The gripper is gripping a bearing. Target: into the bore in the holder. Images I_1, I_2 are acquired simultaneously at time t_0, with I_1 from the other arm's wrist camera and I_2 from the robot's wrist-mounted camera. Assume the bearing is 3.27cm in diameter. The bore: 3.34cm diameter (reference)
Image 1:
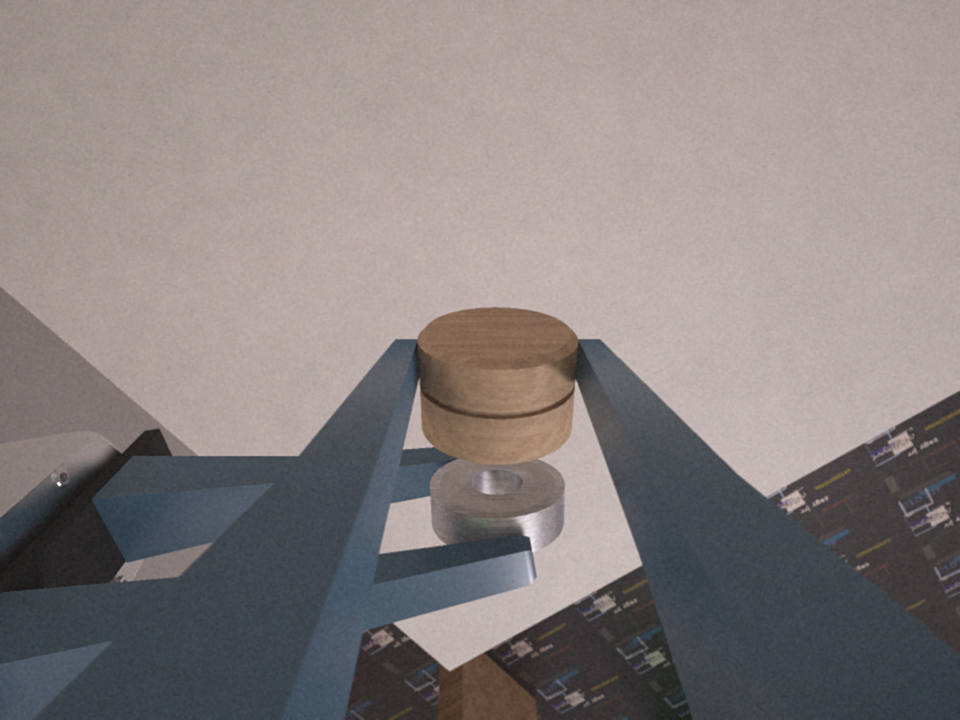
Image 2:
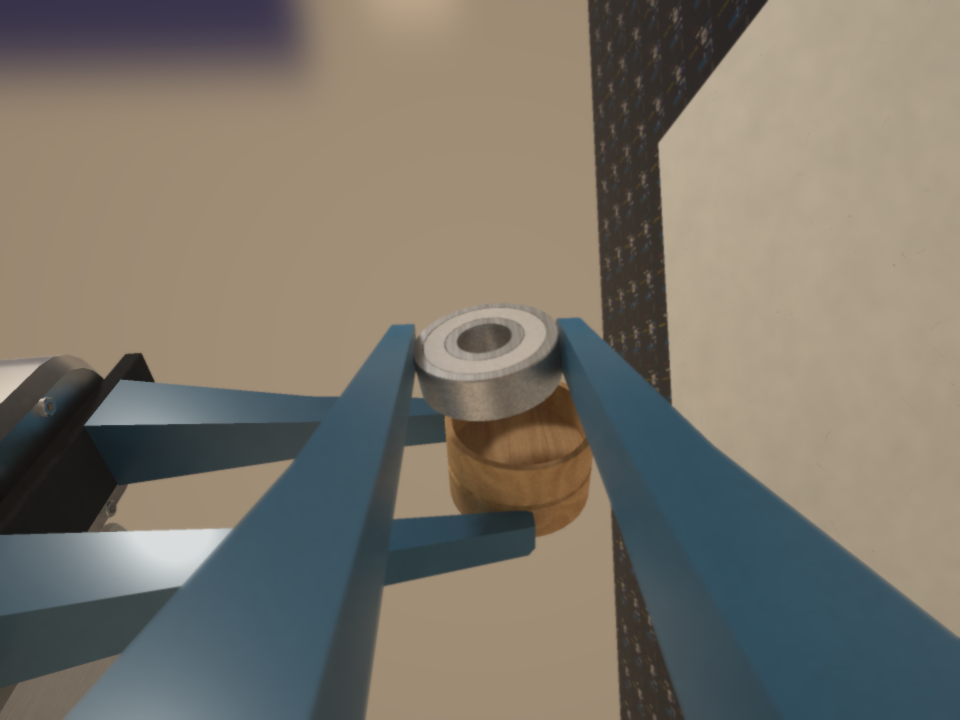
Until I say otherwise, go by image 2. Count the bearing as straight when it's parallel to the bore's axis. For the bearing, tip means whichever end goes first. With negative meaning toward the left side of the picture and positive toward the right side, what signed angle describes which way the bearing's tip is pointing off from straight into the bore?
+8°

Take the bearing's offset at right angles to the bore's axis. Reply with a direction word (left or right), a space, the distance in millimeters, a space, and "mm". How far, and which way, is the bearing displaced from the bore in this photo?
left 6.9 mm

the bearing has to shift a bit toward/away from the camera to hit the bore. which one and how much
away, 0.6 mm

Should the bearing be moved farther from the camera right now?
Yes

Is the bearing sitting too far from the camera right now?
No
